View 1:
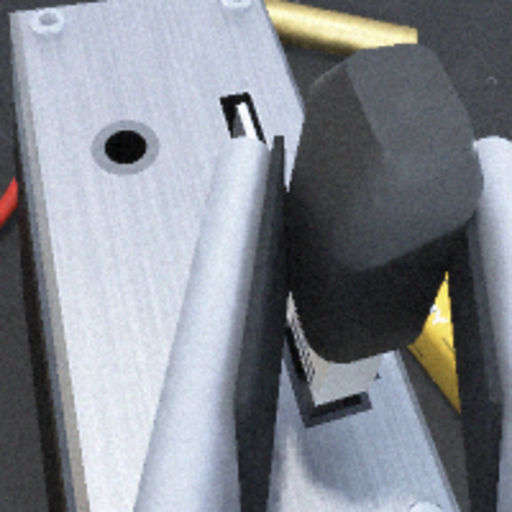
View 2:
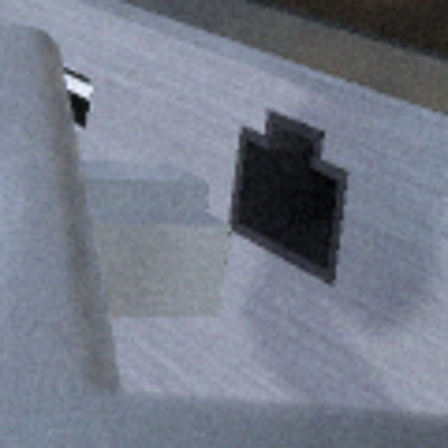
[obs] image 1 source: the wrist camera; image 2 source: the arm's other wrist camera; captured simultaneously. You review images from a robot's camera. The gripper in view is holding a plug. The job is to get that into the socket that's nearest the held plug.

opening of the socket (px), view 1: (321, 364)
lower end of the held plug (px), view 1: (326, 349)
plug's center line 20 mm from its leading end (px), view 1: (356, 256)
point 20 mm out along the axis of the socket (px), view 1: (347, 280)
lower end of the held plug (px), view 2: (183, 244)
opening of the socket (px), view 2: (285, 201)
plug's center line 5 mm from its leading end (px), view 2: (127, 244)
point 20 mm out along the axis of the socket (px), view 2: (72, 196)
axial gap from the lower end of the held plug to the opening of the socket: 12 mm
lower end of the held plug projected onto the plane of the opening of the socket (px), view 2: (308, 245)
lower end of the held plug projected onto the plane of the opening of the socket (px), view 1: (311, 396)
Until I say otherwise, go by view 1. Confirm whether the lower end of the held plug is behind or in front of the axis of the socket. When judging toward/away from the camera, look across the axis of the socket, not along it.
in front
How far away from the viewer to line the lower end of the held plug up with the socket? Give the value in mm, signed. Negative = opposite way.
4
